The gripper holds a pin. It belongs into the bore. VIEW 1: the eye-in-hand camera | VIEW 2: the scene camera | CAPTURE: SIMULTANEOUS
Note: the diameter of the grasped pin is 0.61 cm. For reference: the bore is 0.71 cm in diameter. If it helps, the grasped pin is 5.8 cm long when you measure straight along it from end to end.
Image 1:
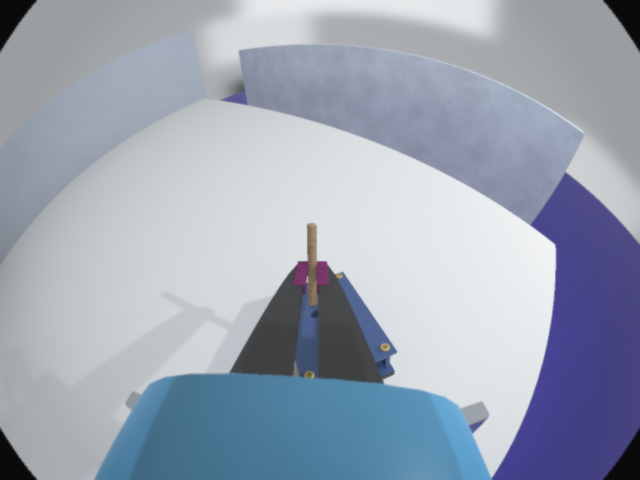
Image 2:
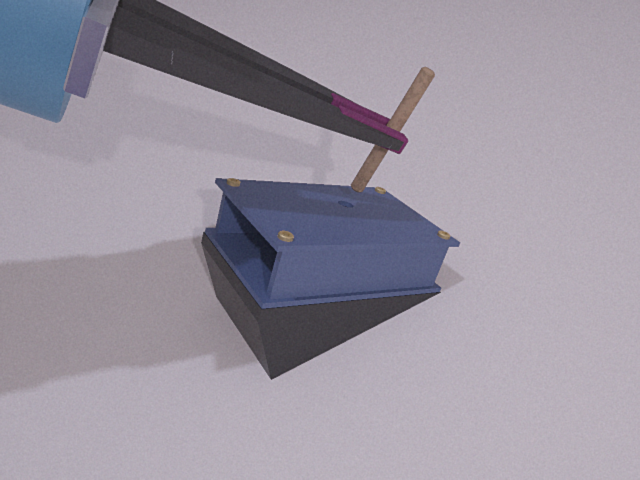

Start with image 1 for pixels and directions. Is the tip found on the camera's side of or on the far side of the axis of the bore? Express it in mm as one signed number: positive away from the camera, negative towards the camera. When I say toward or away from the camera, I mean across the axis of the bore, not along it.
+2.5
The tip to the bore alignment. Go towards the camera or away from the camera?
Towards
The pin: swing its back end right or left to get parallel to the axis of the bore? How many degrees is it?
11 degrees left
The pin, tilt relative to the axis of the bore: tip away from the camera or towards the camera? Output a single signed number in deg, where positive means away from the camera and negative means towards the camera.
-9
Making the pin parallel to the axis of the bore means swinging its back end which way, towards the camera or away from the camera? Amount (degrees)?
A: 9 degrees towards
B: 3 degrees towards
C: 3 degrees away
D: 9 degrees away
A
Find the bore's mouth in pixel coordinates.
x=314, y=314
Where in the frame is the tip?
x=312, y=304
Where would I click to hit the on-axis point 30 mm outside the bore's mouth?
x=306, y=281
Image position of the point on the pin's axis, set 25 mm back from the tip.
x=312, y=272
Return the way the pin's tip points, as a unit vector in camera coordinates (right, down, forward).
[0.00, 0.95, 0.31]
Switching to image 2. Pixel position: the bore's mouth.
x=345, y=204
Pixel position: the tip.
x=355, y=189
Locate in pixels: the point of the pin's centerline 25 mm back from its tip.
x=385, y=141
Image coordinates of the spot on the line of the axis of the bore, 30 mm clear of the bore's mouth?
x=366, y=138
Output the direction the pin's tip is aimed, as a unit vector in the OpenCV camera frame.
[-0.46, 0.76, 0.46]
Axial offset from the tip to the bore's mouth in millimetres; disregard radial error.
7.2 mm
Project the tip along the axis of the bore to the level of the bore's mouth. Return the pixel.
x=350, y=204
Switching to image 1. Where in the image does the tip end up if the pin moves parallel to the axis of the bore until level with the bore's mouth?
x=314, y=311
